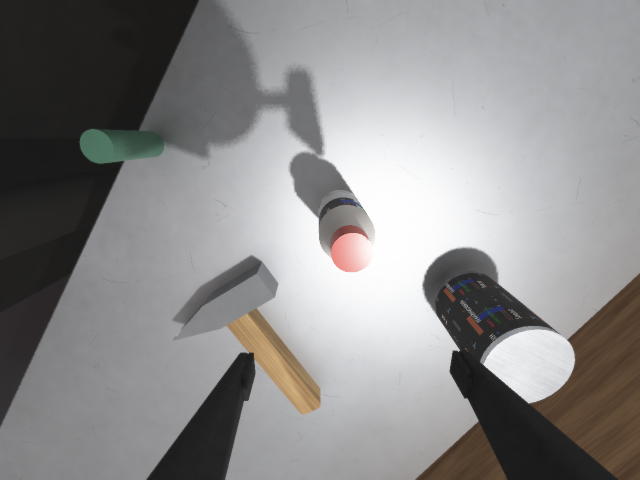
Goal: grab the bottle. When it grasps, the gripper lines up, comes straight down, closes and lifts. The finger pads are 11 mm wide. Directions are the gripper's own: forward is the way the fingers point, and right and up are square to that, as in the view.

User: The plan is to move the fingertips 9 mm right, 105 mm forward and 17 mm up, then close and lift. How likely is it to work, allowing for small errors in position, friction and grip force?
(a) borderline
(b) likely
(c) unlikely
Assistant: b
